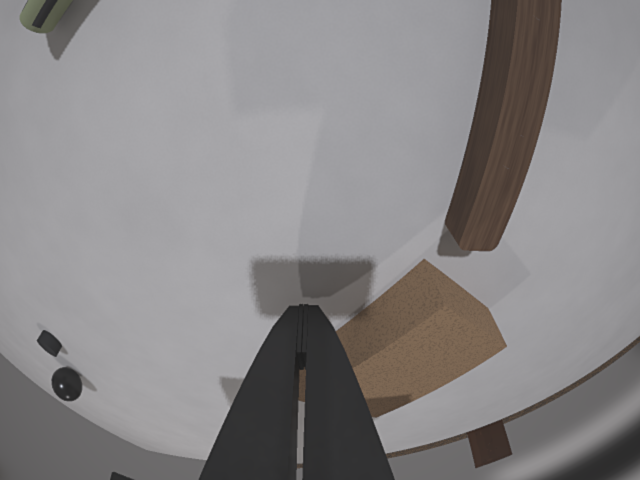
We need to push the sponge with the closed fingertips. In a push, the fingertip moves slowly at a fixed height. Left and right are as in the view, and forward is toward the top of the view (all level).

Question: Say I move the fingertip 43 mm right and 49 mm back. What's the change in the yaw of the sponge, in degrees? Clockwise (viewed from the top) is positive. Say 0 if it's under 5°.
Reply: -27

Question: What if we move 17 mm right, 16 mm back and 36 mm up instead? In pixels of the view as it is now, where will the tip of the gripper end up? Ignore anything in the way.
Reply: (345, 401)

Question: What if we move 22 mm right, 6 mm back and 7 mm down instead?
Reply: (350, 310)

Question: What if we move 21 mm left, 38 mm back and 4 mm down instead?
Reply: (271, 350)

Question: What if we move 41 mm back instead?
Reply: (307, 359)
